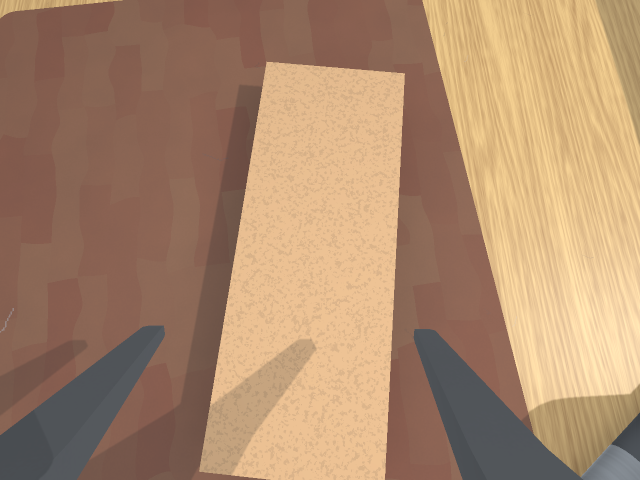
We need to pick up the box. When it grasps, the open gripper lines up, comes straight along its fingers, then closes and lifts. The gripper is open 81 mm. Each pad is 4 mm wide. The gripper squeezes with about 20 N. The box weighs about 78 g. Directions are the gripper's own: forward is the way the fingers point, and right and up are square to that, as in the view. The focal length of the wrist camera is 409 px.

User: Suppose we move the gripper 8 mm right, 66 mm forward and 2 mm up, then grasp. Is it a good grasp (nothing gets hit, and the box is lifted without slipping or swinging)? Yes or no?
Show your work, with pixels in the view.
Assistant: Open fingertips: (230, 253) and (400, 255)
Their height above the table: 14 mm
Way in: clear.
The fingers overlap it by 11 mm from their tips.
Width at the pads: 73 mm
Once gripped, the pads press on it about 5° from head-on.
Weight: about 78 g
Center of mass: (316, 250)
The pads can hold that.
Answer: Yes
